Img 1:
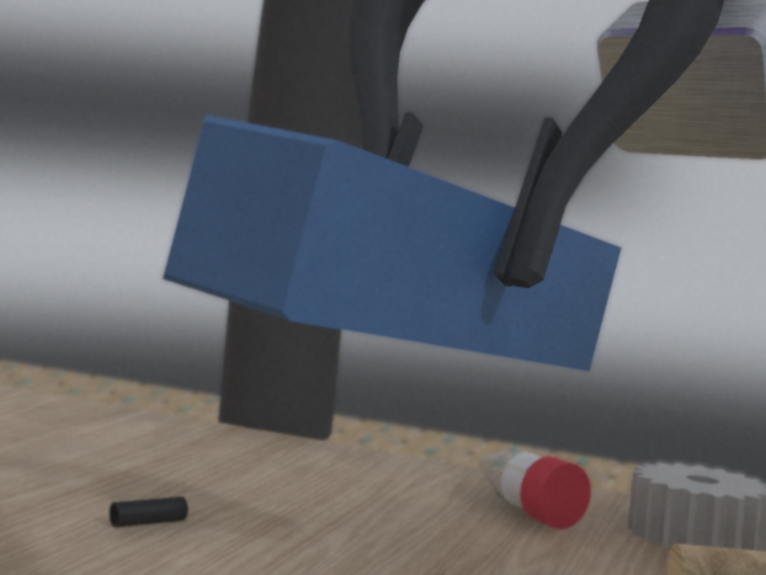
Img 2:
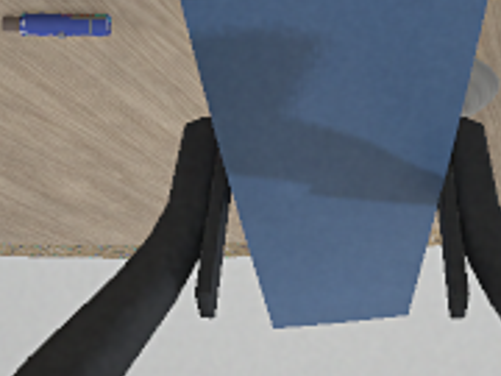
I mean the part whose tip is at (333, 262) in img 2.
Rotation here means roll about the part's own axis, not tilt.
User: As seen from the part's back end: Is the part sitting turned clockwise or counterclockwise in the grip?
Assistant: Counterclockwise

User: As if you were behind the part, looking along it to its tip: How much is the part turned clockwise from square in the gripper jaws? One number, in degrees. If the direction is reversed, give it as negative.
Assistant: -6

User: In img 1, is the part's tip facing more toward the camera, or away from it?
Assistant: Toward
